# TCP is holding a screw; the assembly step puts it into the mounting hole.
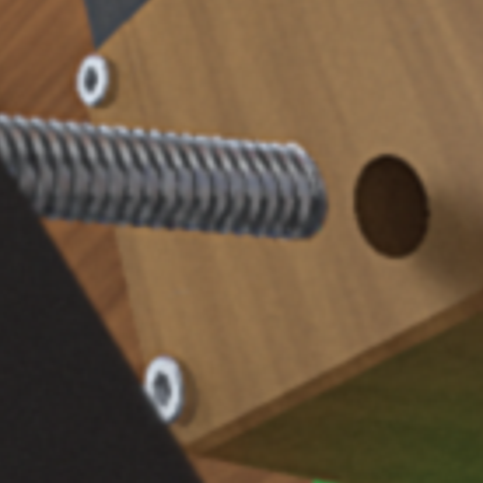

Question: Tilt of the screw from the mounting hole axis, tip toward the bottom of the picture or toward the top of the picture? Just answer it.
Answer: up
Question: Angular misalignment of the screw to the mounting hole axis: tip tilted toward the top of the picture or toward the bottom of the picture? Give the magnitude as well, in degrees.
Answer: up, 6.2°
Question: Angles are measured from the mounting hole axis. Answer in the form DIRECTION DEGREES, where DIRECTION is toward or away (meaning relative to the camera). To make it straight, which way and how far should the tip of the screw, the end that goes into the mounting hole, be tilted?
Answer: toward 4.3
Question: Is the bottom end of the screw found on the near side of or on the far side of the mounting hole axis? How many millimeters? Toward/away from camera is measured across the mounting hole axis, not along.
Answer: near side, 0.1 mm
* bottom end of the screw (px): (296, 192)
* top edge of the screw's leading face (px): (295, 146)
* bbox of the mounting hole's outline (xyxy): [353, 154, 429, 259]
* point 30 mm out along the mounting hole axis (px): (81, 134)
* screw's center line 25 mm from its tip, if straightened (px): (35, 132)
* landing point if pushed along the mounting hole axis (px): (390, 214)
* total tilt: 7.6°
